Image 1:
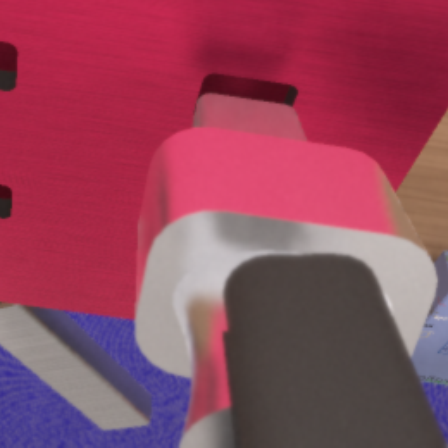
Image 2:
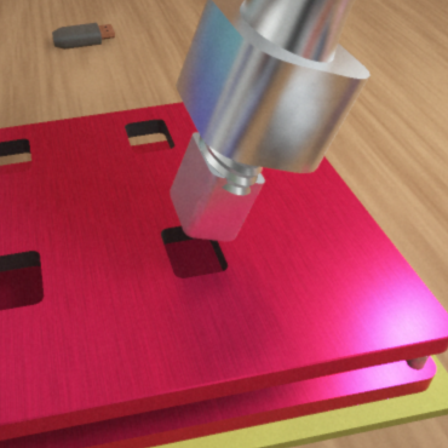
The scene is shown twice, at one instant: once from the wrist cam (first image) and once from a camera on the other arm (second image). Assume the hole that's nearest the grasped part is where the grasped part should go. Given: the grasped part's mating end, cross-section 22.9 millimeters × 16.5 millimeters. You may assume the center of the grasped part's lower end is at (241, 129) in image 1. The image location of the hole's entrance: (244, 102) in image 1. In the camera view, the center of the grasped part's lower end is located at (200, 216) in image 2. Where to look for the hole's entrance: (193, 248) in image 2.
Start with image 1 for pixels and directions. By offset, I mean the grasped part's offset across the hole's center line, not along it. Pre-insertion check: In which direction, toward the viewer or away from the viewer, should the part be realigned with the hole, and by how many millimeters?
Away from the viewer, 3.1 mm

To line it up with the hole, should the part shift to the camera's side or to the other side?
the other side

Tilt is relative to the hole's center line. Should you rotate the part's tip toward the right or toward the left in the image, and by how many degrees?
Toward the right, 5.1°

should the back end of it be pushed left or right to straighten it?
left

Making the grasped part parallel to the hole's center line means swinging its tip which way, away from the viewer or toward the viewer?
toward

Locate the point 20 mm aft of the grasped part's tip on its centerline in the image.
(252, 176)

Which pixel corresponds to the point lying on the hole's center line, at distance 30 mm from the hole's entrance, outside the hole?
(250, 205)

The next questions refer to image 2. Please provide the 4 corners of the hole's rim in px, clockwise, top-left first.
(158, 229), (208, 221), (230, 270), (175, 279)

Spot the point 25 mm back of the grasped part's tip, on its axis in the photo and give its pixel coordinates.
(232, 146)

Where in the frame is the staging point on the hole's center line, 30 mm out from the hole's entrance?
(194, 170)

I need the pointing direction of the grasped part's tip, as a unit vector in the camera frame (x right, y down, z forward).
[-0.28, 0.76, 0.59]

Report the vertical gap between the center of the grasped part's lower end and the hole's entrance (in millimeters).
11.2 mm

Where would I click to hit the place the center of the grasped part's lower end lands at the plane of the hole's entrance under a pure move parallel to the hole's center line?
(199, 243)

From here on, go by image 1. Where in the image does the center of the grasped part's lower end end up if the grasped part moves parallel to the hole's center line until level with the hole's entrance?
(239, 94)

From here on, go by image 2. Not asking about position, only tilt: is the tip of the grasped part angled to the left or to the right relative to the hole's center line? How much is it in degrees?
left, 19.3°

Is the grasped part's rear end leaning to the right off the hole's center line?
yes
